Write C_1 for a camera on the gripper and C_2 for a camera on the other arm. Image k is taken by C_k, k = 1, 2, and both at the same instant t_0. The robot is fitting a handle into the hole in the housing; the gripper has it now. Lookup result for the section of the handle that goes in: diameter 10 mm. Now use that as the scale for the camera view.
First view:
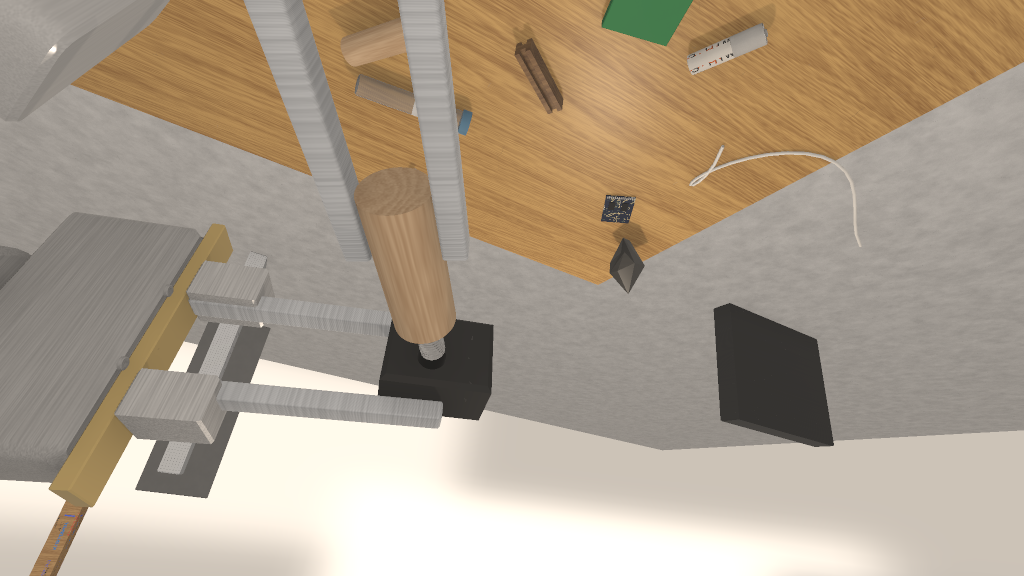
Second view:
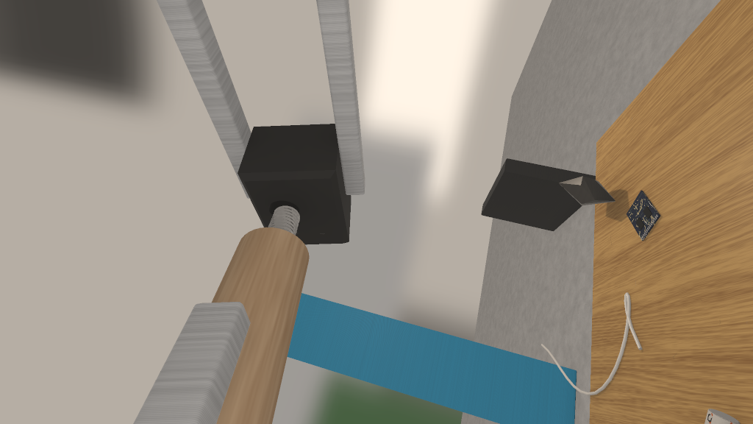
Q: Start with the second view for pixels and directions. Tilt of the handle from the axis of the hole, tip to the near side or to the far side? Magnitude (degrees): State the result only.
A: far side, 15°
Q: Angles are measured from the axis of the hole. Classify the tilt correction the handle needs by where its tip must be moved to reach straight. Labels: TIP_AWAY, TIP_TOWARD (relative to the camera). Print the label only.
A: TIP_TOWARD
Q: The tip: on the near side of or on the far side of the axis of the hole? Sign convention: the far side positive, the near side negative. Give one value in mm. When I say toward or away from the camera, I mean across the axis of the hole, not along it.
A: -0.5
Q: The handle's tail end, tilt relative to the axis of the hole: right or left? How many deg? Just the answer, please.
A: left, 5°
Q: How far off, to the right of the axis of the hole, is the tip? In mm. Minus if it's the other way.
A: 1.3
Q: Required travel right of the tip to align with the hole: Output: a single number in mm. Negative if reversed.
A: -1.3
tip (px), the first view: (433, 350)
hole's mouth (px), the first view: (431, 356)
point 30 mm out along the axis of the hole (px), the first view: (442, 312)
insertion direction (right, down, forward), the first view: [-0.26, 0.64, 0.73]
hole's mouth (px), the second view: (284, 210)
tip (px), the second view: (287, 215)
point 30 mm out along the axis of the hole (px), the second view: (269, 283)
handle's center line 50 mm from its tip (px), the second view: (247, 332)
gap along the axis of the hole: 2.5 mm
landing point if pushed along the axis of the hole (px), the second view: (288, 210)
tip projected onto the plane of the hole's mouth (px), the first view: (432, 353)
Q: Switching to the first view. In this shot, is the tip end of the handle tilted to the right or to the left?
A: It's tilted to the right.
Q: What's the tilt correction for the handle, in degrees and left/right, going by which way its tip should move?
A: 15° left
